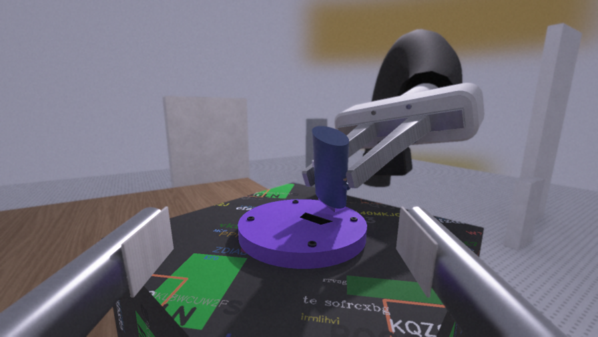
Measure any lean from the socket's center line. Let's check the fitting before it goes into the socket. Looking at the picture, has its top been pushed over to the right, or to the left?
Left
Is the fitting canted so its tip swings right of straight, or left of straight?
Right
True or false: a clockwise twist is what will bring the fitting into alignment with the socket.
False
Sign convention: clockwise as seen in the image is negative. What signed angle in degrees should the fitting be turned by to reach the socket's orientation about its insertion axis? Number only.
11
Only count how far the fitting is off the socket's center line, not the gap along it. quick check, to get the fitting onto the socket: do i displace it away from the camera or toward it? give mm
toward the camera, 12.6 mm
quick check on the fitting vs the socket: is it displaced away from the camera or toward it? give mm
away from the camera, 12.6 mm
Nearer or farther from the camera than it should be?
farther
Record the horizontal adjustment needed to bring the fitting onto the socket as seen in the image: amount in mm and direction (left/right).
11.1 mm left
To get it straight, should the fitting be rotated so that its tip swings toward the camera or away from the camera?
Toward the camera
